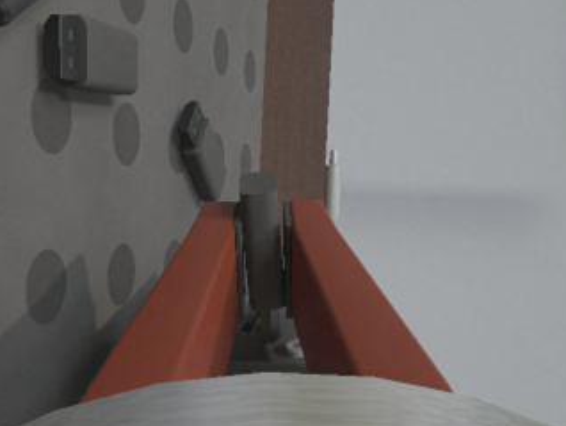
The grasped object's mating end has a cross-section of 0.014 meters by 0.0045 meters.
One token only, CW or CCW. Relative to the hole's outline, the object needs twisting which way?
CW
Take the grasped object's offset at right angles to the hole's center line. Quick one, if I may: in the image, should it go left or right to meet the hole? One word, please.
left
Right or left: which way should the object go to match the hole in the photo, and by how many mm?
Left, 3.0 mm
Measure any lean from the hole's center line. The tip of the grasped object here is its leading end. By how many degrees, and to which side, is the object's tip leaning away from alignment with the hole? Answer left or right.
2 degrees, right
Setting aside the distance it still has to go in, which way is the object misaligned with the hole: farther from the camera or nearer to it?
Nearer
